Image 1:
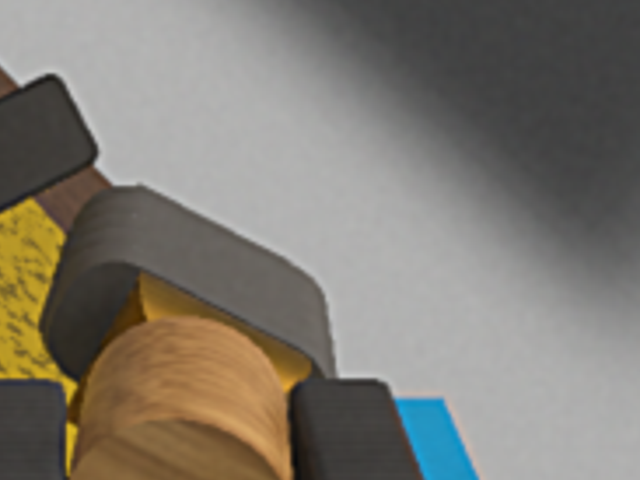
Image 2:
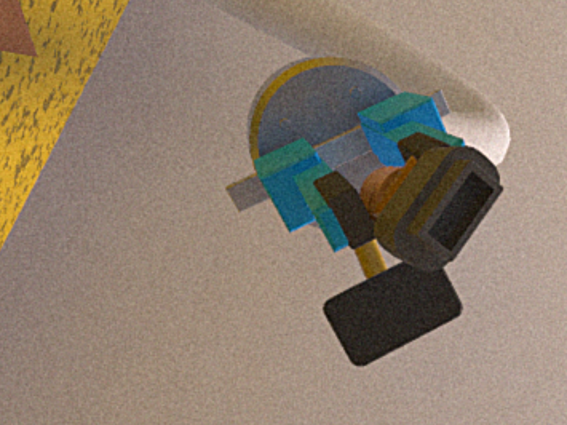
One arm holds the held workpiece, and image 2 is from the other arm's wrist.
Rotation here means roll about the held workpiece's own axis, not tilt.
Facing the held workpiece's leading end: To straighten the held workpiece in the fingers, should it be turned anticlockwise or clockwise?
Clockwise
